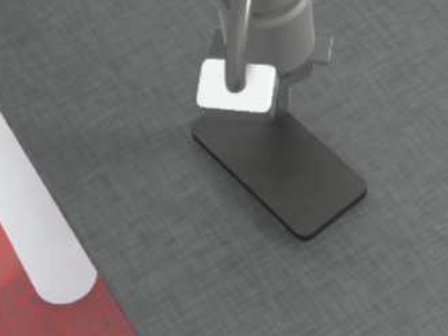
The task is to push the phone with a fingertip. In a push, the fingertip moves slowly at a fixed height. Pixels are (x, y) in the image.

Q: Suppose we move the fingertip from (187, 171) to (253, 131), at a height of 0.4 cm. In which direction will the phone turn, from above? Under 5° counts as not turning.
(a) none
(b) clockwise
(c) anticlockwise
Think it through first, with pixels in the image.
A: In the image, it goes mostly right.
The center of mass is at (277, 159).
The push's line passes above the center of mass.
Pushing right, above the center of mass, turns it clockwise.
Answer: b
